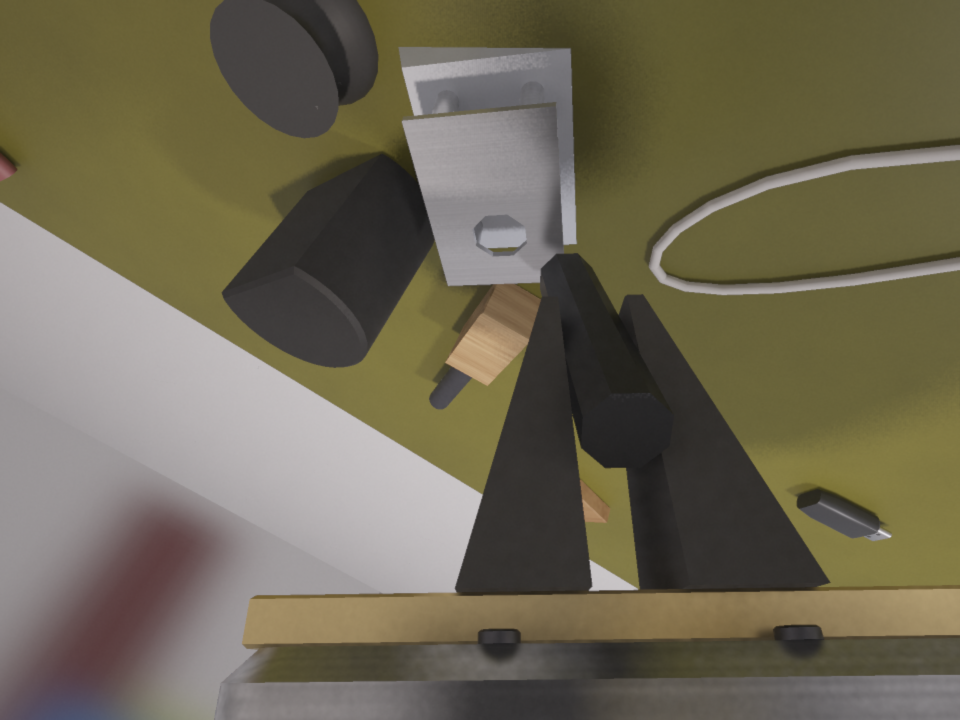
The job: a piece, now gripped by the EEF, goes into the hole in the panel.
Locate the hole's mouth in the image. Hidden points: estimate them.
(499, 236)
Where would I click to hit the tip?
(565, 278)
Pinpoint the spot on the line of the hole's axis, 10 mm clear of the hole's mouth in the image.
(495, 267)
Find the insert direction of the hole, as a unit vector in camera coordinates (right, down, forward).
[0.11, -0.79, 0.60]
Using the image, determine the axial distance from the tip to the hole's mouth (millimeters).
5.8 mm
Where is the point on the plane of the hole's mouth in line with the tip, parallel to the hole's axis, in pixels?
(566, 260)
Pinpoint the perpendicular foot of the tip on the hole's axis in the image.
(497, 254)
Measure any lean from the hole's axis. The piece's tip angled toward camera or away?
away
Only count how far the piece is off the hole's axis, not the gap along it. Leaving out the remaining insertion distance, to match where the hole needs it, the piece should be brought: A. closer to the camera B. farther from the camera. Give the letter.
A
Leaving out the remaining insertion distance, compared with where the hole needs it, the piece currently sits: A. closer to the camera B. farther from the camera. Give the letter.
B
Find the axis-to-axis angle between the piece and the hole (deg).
27°
